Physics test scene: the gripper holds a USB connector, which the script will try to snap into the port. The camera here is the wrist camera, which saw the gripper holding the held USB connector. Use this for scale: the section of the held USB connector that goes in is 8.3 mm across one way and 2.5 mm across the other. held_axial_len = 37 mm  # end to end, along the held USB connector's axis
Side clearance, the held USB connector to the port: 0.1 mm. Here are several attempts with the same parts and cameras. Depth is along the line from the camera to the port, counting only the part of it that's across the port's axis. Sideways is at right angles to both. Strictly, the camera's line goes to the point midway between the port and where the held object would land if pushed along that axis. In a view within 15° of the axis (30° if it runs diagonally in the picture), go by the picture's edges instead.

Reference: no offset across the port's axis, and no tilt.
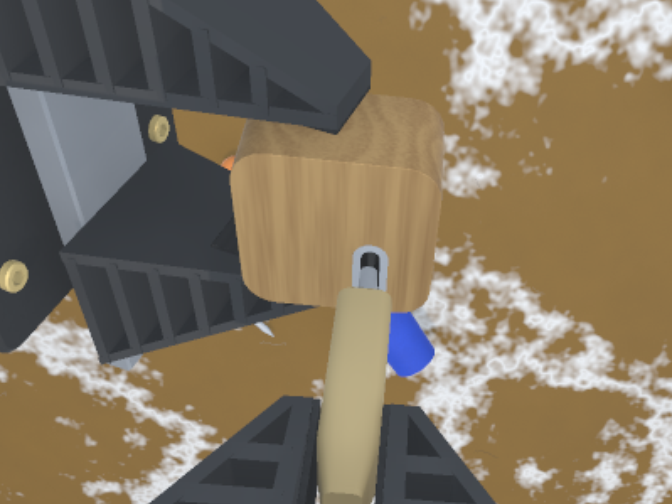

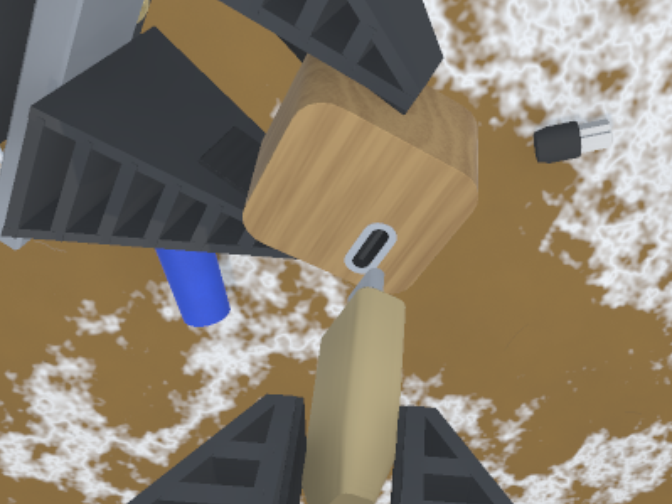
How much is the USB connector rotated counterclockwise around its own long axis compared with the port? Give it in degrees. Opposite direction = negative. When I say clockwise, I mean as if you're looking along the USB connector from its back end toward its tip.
0

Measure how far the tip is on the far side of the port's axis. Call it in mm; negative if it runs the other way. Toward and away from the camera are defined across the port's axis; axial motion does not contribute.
0

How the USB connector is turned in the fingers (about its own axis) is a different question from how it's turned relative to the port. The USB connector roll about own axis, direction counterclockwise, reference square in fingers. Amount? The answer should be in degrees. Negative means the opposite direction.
-26
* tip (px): x=366, y=285
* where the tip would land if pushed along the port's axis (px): x=370, y=249

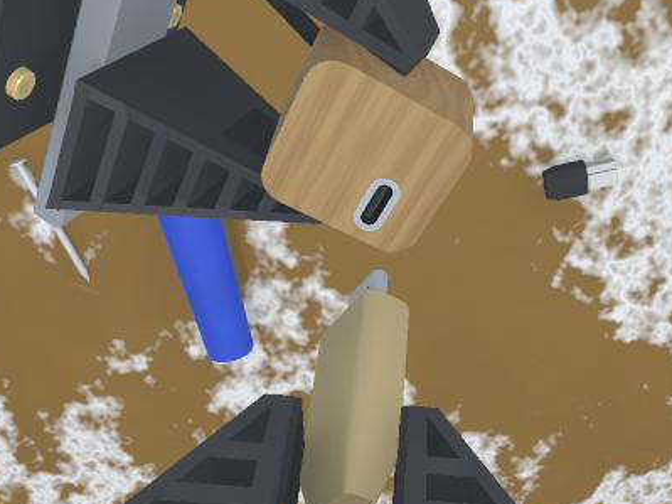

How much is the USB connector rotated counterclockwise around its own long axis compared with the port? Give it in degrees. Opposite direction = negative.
-6

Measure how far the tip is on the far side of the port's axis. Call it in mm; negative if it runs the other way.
-2

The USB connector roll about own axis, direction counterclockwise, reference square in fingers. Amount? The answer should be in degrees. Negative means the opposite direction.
-30
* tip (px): x=368, y=286
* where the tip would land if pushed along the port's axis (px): x=381, y=197

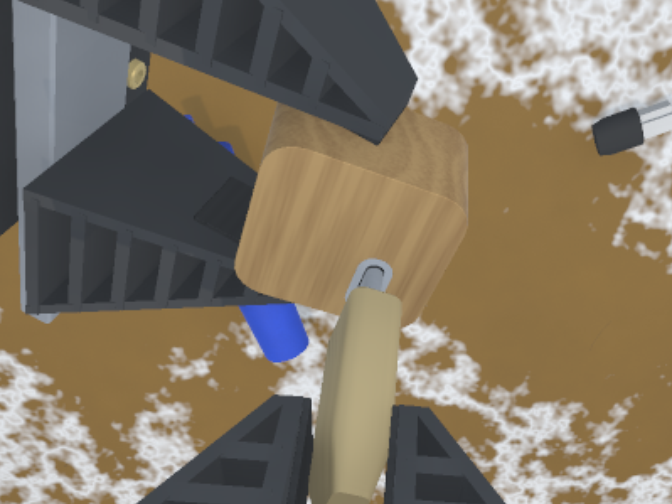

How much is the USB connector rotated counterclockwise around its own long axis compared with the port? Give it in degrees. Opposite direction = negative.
0

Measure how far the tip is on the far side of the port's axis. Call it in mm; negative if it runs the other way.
0

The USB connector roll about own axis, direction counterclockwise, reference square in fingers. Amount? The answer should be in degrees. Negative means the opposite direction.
-16
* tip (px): x=368, y=286
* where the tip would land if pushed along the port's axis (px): x=368, y=285

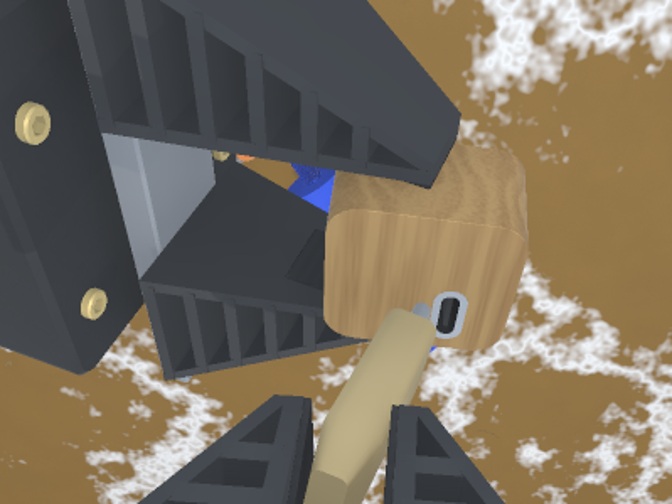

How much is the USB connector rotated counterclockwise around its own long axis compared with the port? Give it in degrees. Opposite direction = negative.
-6

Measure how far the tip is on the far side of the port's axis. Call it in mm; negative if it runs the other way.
-1

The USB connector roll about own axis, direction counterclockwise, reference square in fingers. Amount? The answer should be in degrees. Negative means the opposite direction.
-10
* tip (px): x=417, y=324
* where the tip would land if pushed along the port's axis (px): x=418, y=310

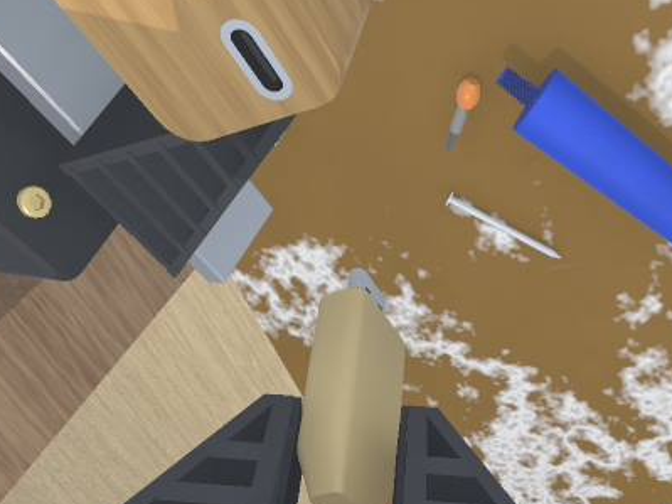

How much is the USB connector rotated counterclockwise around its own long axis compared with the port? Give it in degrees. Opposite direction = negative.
0

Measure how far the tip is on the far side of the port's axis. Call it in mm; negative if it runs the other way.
24

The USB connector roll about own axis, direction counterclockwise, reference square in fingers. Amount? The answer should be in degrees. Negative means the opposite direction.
30
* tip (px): x=368, y=286
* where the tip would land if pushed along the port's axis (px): x=378, y=250

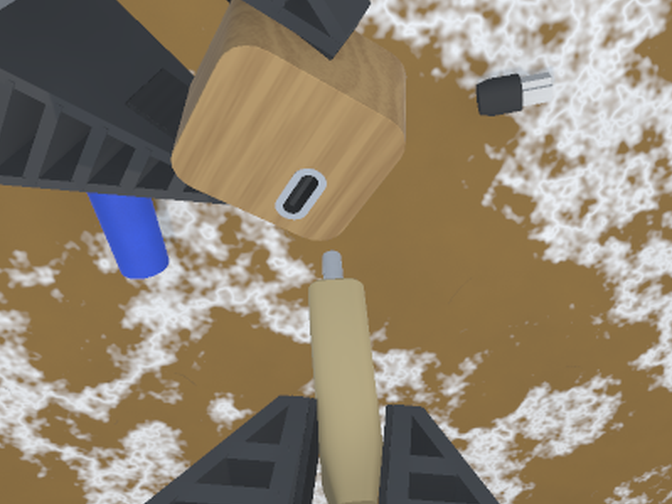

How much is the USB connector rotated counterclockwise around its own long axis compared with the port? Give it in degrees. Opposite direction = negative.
29

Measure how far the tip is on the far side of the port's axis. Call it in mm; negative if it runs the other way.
-2

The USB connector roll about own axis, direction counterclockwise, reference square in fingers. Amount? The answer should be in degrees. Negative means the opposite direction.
-1
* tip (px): x=331, y=269
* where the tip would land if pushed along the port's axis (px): x=338, y=191

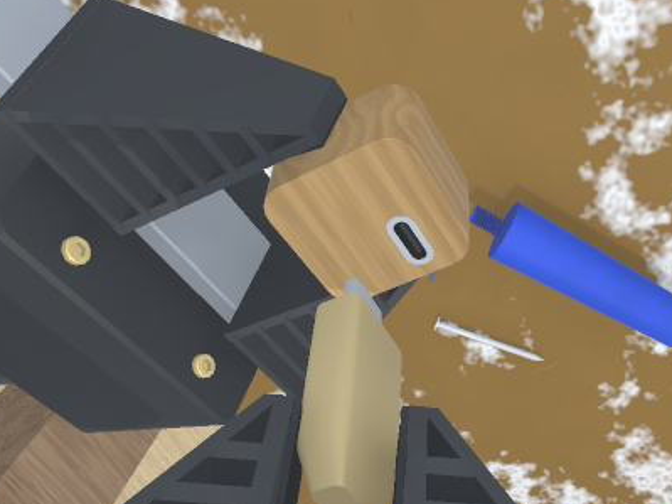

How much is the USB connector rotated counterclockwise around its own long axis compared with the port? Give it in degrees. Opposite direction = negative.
-3

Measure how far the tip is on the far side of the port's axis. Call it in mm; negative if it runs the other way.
-5

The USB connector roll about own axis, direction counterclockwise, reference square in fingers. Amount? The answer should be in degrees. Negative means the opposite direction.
31
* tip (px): x=363, y=298
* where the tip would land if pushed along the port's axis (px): x=373, y=213
